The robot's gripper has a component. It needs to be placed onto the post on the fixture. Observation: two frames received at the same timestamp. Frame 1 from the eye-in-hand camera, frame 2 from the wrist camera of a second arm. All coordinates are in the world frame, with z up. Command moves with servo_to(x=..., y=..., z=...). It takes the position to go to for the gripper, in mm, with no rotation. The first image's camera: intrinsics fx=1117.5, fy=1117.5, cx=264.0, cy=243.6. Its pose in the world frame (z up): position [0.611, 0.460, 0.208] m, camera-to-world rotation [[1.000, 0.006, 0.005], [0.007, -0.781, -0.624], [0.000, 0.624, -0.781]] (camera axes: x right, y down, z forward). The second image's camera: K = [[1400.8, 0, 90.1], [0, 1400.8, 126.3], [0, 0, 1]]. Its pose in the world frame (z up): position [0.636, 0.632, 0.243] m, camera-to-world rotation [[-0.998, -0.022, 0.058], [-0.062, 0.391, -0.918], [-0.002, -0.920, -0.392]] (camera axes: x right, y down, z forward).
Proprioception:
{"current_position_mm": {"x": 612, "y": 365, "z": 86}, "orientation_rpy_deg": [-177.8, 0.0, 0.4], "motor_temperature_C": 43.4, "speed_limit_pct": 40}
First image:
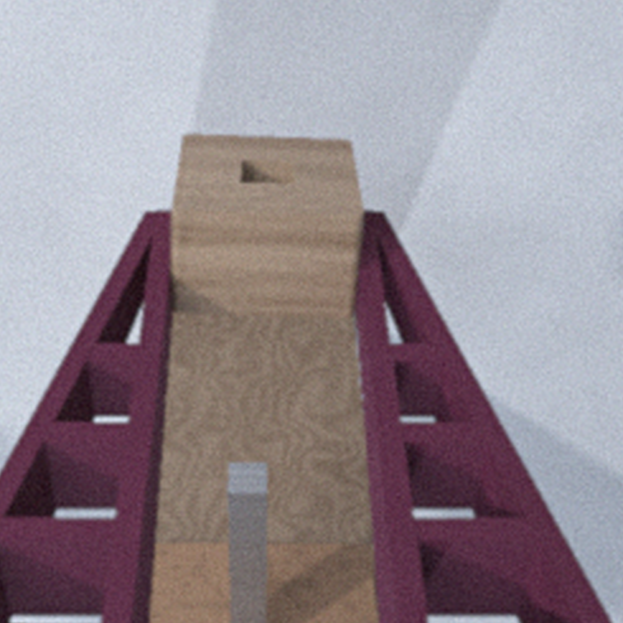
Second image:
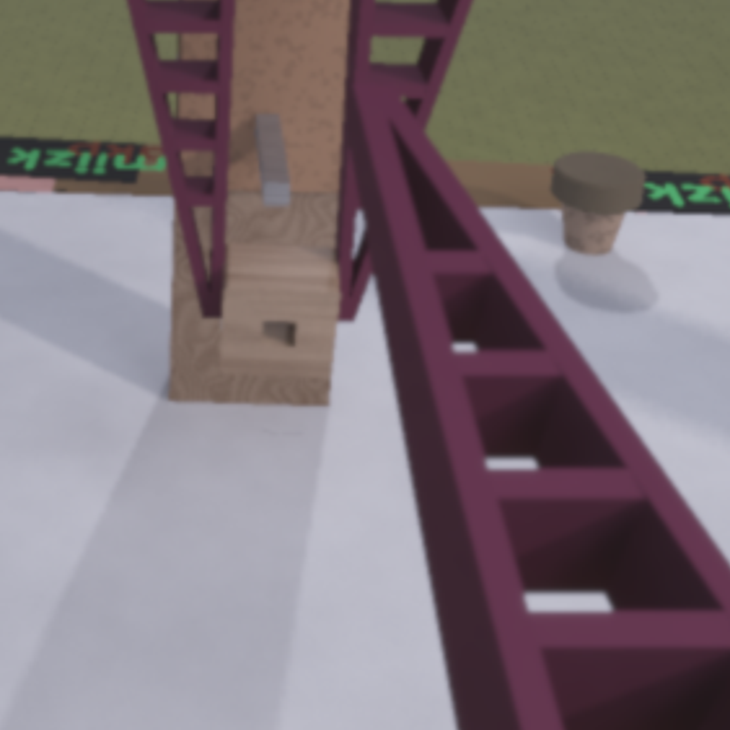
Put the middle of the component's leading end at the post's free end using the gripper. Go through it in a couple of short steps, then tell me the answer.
Now at {"x": 612, "y": 365, "z": 86}
Move by {"x": -2, "y": -40, "z": 3}
x: 612 - 2 = 610
y: 365 - 40 = 325
z: 86 + 3 = 89
Answer: servo_to(x=610, y=325, z=89)

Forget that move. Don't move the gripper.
servo_to(x=612, y=365, z=86)
